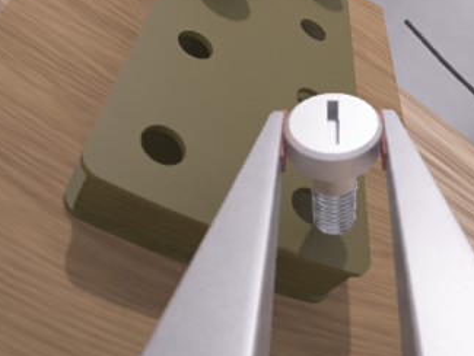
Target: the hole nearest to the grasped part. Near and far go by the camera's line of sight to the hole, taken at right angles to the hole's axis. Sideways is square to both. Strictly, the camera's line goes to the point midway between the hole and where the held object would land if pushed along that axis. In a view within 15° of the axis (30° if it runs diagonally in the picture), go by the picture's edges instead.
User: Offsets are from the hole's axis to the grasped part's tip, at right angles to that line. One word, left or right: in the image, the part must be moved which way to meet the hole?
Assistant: left
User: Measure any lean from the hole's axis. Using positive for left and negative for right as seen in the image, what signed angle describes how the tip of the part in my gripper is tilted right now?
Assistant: -28°
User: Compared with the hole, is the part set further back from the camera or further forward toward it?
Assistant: Further forward
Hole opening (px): [311, 206]
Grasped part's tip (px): [334, 219]
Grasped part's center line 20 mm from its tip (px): [333, 173]
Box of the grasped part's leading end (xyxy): [314, 204, 354, 235]
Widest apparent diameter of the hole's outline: 45 px
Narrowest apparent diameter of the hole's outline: 31 px
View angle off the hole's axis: 47 deg
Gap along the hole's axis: 5 mm
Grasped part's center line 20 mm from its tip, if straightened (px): [377, 182]
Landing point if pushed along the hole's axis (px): [324, 227]
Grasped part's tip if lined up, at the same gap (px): [320, 197]
